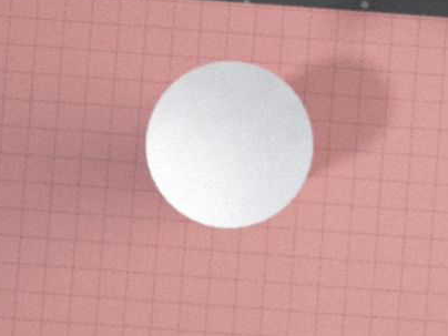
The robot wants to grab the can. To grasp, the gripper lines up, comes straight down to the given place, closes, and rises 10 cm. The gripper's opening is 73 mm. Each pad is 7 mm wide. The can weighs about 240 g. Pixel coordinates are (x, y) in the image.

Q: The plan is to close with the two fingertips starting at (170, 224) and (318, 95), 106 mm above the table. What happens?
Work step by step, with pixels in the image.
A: Way in: clear.
The fingers overlap it by 28 mm from their tips.
Width at the pads: 52 mm
Once gripped, the pads press on it about 5° from head-on.
Weight: about 240 g
Center of mass: (243, 151), 5 mm horizontally from the middle of where it's gripped
The pads can hold that.
Answer: It's held firmly, and lifts cleanly.
